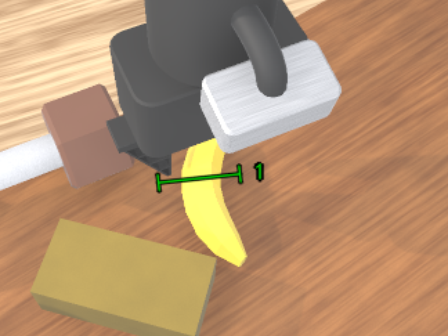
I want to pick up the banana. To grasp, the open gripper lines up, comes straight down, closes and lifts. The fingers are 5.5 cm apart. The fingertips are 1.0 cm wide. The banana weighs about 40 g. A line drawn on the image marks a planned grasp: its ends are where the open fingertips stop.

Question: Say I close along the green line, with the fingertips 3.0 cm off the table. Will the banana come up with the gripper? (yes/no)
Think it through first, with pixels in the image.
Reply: Open fingertips: (158, 182) and (239, 174)
Way in: clear.
Between the pads: nothing. They close 0.6 cm short of it.
Answer: no
